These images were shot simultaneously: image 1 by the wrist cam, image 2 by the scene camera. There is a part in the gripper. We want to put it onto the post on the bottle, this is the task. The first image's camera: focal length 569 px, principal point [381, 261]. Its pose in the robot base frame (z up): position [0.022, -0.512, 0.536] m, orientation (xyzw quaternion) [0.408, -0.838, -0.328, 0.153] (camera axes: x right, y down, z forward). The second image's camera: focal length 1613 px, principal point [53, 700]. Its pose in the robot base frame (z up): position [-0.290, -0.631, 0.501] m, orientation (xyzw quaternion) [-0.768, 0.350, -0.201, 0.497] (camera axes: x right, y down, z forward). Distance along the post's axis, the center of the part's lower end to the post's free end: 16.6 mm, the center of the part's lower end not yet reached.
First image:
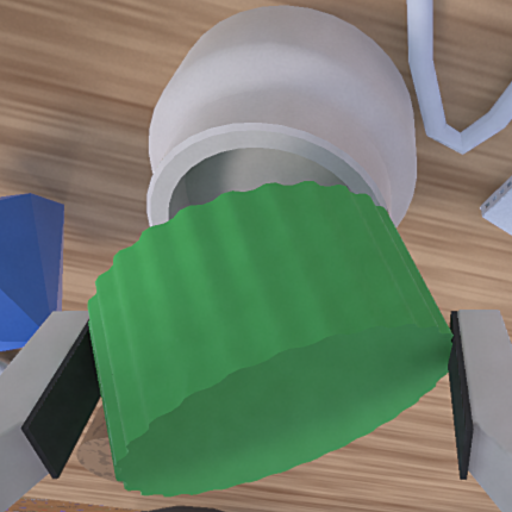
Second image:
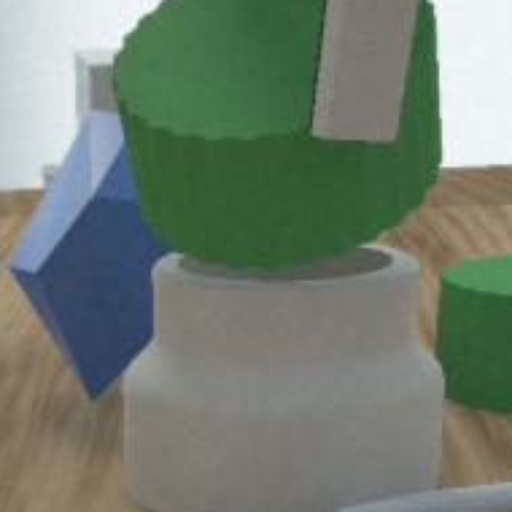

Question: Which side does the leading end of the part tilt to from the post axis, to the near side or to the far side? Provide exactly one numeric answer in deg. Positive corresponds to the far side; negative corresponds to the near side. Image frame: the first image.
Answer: -8.0
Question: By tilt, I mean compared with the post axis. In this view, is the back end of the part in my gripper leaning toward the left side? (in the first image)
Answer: No
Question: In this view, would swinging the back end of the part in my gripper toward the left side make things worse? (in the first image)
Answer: No
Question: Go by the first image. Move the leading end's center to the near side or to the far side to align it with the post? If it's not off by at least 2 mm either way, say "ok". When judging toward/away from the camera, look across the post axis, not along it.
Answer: ok
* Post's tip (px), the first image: [270, 234]
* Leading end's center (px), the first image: [256, 288]
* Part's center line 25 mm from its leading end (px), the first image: [298, 407]
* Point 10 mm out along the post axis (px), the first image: [262, 265]
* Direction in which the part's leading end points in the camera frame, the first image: [-0.39, -0.79, 0.48]
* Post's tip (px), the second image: [284, 260]
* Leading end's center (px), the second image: [287, 172]
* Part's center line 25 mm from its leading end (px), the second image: [271, 53]
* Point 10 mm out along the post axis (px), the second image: [285, 207]
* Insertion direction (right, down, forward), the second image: [0.04, 0.90, 0.42]
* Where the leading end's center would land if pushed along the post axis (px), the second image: [285, 260]
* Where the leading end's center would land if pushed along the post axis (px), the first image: [270, 233]
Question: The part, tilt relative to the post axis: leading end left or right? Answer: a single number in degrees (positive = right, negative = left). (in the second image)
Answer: 7.6
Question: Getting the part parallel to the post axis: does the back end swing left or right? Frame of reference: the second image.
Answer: Right
